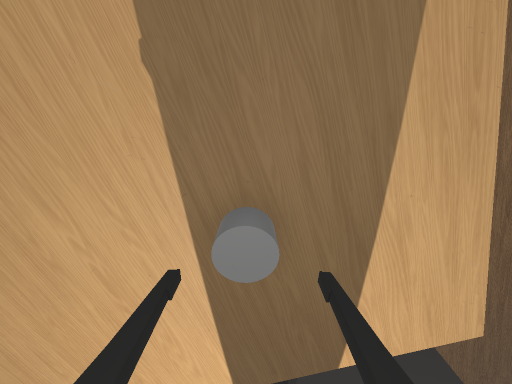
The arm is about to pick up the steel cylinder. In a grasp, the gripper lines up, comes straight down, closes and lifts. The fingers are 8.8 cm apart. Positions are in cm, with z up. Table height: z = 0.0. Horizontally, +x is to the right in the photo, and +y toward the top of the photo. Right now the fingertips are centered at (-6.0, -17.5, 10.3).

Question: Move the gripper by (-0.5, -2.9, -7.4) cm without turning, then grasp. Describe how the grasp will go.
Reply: It's held firmly, and lifts cleanly.

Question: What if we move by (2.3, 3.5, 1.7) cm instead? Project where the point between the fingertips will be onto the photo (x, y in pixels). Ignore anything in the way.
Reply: (294, 243)

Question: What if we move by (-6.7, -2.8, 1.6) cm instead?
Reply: (138, 333)

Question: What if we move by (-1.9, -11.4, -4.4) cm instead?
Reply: (233, 330)

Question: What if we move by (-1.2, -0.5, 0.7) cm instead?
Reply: (230, 290)

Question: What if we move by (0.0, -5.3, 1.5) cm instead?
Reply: (250, 355)

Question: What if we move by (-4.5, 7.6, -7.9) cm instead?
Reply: (201, 142)

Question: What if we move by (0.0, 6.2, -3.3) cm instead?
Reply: (250, 168)

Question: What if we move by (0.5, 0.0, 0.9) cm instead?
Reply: (257, 286)
